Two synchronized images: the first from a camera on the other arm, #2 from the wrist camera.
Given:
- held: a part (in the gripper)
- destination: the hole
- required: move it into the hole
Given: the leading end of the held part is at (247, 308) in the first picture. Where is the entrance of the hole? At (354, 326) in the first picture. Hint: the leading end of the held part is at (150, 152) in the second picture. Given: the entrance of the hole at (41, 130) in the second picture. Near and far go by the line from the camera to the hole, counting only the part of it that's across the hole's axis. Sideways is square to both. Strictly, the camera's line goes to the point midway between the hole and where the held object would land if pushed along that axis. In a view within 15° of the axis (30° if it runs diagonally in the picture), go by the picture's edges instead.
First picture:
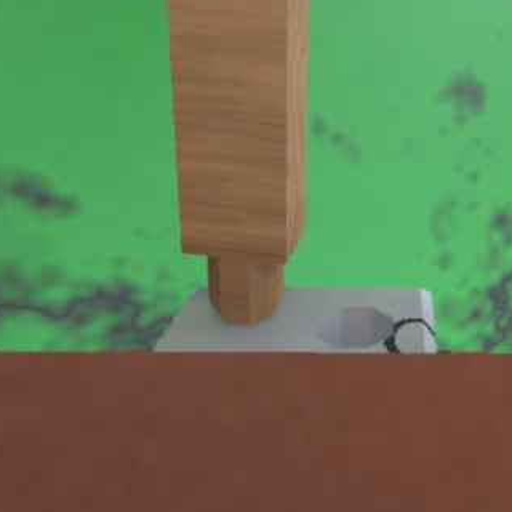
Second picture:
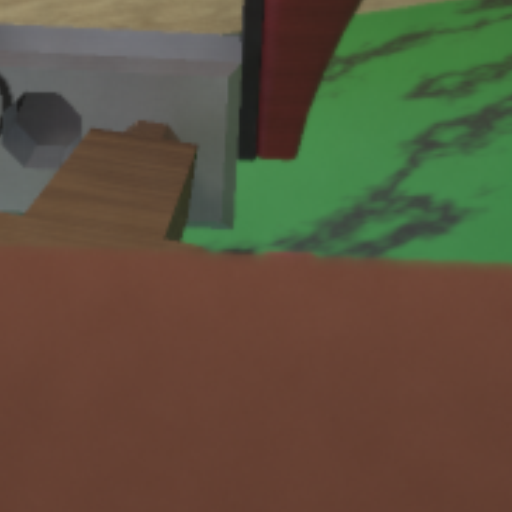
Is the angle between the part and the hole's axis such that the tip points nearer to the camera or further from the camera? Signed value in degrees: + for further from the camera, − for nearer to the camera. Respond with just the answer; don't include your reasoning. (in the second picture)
+2

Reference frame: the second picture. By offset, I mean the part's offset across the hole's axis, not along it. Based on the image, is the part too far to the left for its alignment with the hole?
No

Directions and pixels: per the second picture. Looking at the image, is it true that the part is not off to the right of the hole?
No

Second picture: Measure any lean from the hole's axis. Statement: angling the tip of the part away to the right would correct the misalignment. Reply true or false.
false

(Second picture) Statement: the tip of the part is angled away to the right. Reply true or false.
true
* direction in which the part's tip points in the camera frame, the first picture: [-0.07, 0.93, 0.36]
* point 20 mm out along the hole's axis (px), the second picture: (7, 191)
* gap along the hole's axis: 1.5 mm
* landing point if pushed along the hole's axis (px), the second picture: (151, 148)
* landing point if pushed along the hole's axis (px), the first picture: (248, 319)

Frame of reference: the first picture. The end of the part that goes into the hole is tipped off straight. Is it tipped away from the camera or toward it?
away

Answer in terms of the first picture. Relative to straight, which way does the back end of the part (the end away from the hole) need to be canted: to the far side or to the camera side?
Far side
